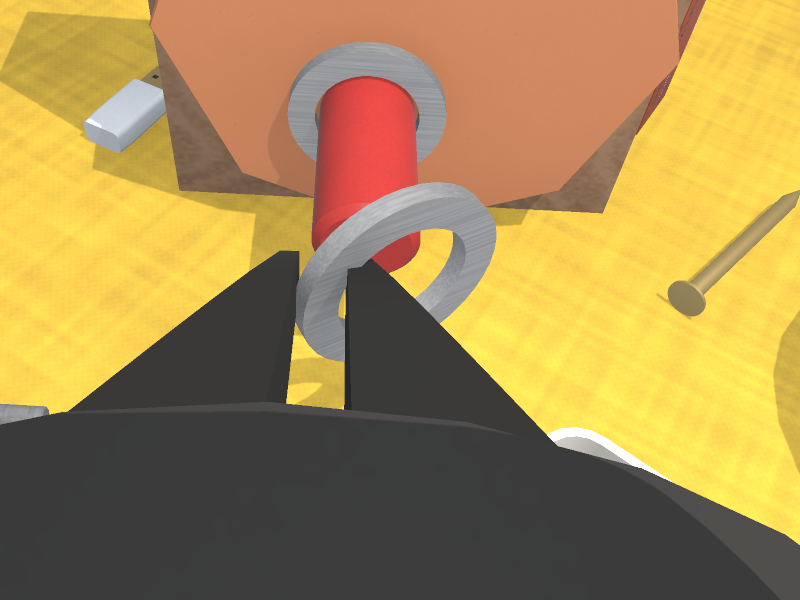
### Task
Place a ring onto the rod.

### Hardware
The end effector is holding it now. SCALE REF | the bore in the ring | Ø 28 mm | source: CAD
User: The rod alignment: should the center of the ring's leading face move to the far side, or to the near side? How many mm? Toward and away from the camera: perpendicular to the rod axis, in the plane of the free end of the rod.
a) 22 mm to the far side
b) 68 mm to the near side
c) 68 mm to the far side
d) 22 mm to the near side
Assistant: a

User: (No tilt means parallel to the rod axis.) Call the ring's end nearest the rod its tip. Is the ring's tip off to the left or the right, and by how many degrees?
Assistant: The left, 29°

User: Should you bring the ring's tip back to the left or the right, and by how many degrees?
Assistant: The right, 29°

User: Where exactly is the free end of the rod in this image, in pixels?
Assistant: (366, 247)

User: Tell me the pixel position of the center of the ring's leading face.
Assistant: (391, 269)

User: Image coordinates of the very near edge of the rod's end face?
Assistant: (365, 215)

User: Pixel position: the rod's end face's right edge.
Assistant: (412, 247)

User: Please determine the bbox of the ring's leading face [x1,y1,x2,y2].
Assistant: [292, 181, 483, 345]

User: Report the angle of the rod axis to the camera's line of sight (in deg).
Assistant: 49°

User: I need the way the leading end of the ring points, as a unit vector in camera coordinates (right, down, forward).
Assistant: [-0.51, -0.69, 0.52]

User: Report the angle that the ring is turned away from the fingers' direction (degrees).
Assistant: 39°

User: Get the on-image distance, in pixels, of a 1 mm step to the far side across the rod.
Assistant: 2.8

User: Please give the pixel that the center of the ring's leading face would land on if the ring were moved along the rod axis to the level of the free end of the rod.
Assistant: (390, 177)

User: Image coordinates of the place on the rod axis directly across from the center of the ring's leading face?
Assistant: (365, 336)
